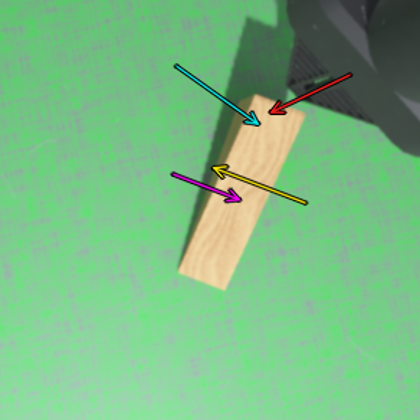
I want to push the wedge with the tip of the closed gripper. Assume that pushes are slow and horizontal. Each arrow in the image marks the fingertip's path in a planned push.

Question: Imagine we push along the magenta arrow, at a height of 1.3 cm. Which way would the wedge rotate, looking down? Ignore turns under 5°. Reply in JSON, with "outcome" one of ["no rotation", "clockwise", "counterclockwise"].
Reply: {"outcome": "counterclockwise"}
